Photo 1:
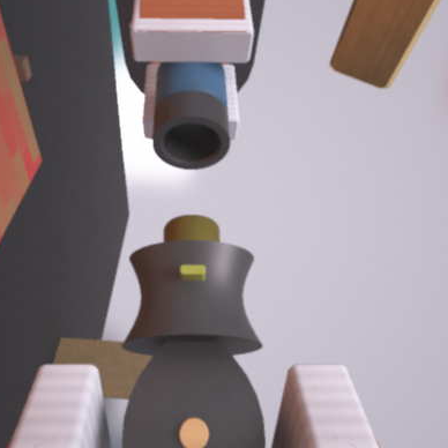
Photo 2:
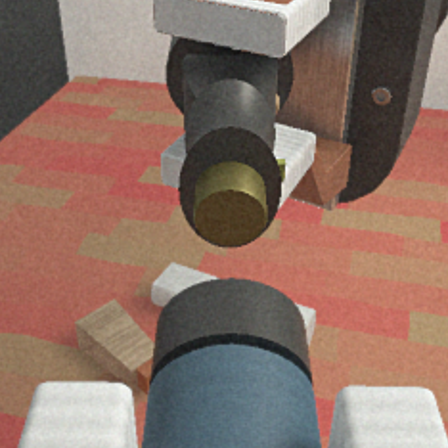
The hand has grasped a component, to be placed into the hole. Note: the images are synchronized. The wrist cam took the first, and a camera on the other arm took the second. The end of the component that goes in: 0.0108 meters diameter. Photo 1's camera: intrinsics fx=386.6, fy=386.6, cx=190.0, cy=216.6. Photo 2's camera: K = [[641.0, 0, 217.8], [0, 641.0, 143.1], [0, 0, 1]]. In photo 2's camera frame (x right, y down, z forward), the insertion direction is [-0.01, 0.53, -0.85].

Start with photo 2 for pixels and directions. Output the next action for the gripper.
It's lined up and straight, so slide it straight in.

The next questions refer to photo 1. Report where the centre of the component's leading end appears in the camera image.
[191, 228]

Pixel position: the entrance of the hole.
[191, 145]

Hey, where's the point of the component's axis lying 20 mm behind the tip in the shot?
[192, 333]

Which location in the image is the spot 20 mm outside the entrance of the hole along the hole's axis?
[191, 222]

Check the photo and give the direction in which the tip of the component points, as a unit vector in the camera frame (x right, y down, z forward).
[0.00, -0.85, 0.53]

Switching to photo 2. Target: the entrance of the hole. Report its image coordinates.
[230, 333]

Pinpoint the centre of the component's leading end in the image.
[230, 218]

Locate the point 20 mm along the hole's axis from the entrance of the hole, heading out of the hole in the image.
[230, 224]

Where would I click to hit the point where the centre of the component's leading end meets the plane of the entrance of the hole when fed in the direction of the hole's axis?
[230, 333]

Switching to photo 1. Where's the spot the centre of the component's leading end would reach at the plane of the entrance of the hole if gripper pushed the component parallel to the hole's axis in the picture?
[191, 145]
